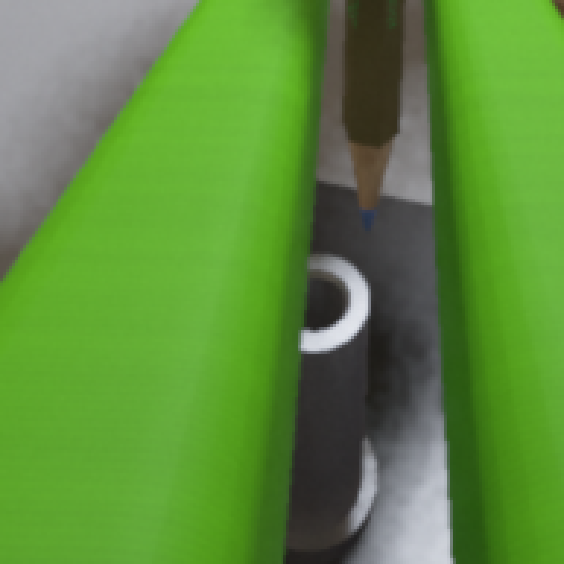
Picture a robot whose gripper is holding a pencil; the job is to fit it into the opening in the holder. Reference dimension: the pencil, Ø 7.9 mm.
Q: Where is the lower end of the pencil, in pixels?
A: [367, 228]
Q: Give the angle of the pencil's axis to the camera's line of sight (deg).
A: 46°
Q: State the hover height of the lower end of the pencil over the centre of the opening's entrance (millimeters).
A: 21 mm
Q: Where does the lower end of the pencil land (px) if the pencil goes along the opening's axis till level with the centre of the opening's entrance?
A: [363, 368]
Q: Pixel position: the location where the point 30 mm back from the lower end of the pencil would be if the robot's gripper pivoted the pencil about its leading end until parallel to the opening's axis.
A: [374, 18]
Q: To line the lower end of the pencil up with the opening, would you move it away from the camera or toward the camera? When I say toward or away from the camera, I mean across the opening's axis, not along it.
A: Away
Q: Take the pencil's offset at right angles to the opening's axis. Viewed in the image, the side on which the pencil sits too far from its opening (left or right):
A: Right
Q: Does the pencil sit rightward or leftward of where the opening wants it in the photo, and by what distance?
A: Rightward, 7 mm
